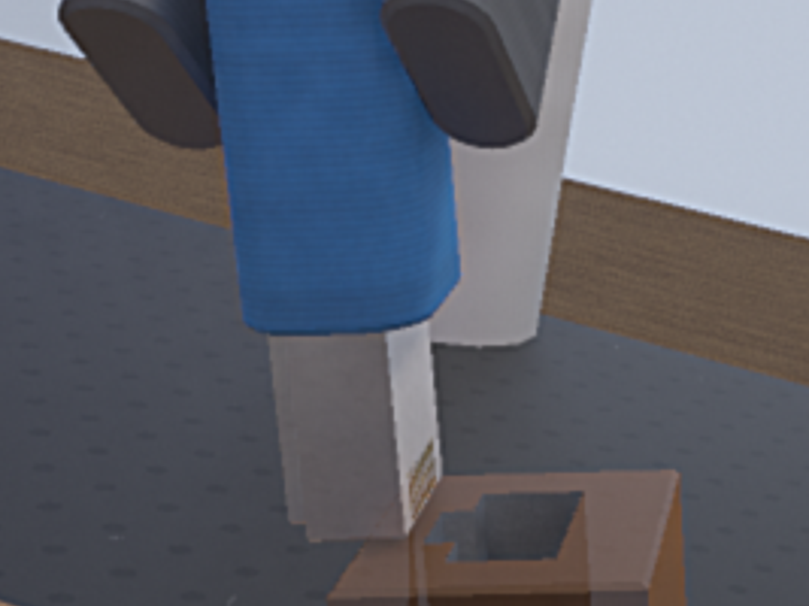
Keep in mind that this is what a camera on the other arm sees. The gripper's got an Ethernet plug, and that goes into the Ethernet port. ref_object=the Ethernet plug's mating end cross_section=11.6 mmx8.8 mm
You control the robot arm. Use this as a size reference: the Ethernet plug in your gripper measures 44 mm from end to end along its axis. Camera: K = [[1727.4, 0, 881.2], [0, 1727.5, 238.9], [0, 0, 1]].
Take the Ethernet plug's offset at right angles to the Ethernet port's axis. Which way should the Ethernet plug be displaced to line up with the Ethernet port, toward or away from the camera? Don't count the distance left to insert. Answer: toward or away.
toward
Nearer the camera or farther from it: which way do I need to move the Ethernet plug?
Nearer the camera.
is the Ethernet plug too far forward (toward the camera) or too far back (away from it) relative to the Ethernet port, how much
too far back, 5.2 mm
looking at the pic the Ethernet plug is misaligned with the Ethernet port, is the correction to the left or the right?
to the right
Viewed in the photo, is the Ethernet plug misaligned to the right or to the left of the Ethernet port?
Left
